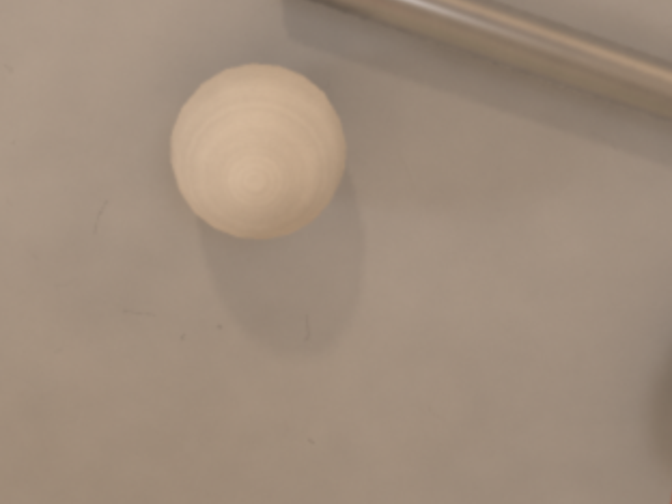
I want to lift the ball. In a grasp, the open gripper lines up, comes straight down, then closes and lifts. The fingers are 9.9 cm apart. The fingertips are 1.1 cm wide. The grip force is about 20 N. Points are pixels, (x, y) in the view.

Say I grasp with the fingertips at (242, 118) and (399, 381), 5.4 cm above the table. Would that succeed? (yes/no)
no
